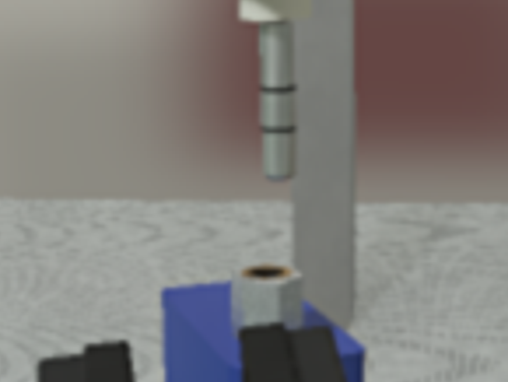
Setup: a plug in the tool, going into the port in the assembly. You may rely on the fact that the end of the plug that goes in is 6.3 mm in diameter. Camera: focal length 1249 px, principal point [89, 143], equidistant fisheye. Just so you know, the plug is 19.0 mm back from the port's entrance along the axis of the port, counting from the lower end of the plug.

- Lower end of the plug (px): [279, 177]
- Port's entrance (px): [266, 272]
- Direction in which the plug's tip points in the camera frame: [0.04, 0.98, 0.17]
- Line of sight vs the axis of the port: 74°
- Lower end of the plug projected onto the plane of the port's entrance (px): [280, 275]
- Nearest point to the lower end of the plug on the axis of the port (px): [265, 175]

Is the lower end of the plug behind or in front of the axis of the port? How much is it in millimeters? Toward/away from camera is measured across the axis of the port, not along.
Unclear from this view: somewhere between 6.0 mm in front and 5.0 mm behind. I'd look again from closer, or from another side.
